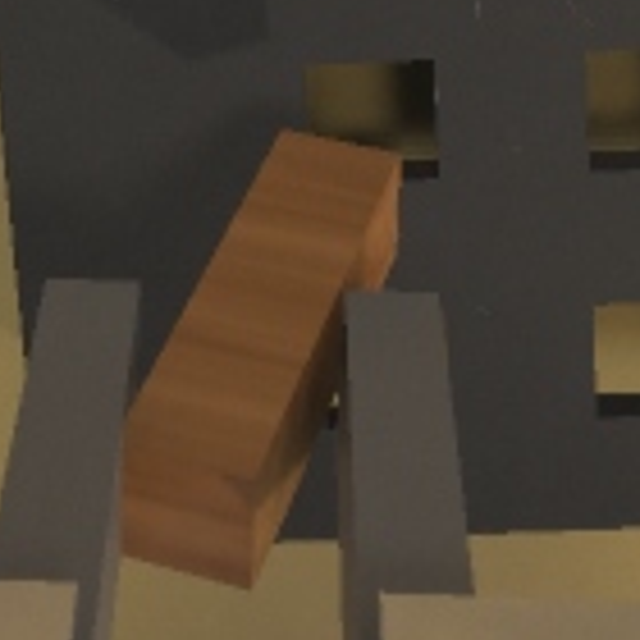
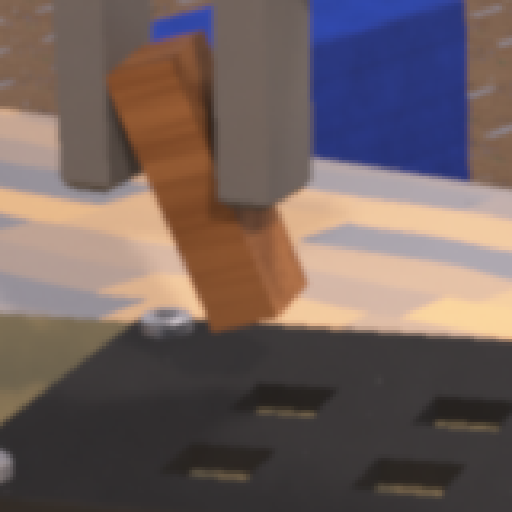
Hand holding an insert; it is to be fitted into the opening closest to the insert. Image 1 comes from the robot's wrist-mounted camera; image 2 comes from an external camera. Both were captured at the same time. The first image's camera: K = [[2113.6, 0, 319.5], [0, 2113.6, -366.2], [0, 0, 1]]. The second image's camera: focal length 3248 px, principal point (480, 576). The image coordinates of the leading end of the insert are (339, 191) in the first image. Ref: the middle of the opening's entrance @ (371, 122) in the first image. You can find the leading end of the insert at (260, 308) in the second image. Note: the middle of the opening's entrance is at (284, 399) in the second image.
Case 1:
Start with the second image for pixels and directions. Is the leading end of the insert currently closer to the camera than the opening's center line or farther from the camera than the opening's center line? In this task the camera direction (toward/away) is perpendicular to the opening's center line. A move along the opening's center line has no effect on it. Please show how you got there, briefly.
The second image: leading end at (260, 308), opening at (284, 399)
The first image: leading end at (339, 191), opening at (371, 122)
Let g be the gap along the axis, d the offset away from the second image's camera, and s the offset to the right in the second image
s ≈ -2.2 mm
In the second image it looks 10.2 mm out along the axis: 0.95 g + 0.31 d = 10.2
In the first image it looks 4.7 mm out along the axis: 0.45 g - 0.82 d - 0.34 s = 4.7
Solving: g = 10.4 mm, d = 0.9 mm
Answer: Farther
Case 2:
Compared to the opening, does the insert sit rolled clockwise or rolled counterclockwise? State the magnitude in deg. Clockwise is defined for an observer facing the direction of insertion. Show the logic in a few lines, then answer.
Across its leading end, its midline runs from (228, 314) to (293, 301)
Matched to the opening, that would run from (226, 316) to (295, 299)
So it's rolled about 6° clockwise
Answer: Clockwise, 6 degrees
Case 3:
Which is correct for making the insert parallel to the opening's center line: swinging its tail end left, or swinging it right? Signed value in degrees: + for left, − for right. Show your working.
Leading end at (260, 308)
30 mm back along its center line: (156, 60)
If it were straight, that would be at (248, 39)
The difference has a component of 92.5 px left
At about 9.36 px/mm, that's 92.5 / 9.36 = 9.9 mm
Its tail end leans asin(9.9 / 30) = 19° that way, so its leading end points right
Answer: -19
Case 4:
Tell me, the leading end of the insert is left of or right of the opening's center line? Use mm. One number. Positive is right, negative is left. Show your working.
Leading end at (260, 308), opening at (284, 399)
Gap along the axis ≈ 10.4 mm
Pushed straight in, it lands at (265, 397)
Its miss has a component of 19.6 px left
Scale that way ≈ 8.97 px/mm
Offset = 19.6 / 8.97 = 2.2 mm
Answer: -2.2
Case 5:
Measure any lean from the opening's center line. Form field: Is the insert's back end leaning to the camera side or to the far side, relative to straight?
The back end leans 2° to the camera side.
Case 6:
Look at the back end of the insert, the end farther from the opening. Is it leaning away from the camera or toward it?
Toward it
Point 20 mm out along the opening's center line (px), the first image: (374, 263)
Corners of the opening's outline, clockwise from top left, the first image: (302, 65), (433, 59), (439, 178), (310, 184)
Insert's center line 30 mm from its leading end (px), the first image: (187, 507)
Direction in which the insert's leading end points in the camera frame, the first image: [0.30, -0.38, 0.87]
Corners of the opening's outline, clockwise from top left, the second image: (228, 409), (258, 382), (340, 388), (312, 416)
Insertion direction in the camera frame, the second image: [0.02, 0.93, 0.37]
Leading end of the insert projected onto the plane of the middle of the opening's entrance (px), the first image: (340, 122)
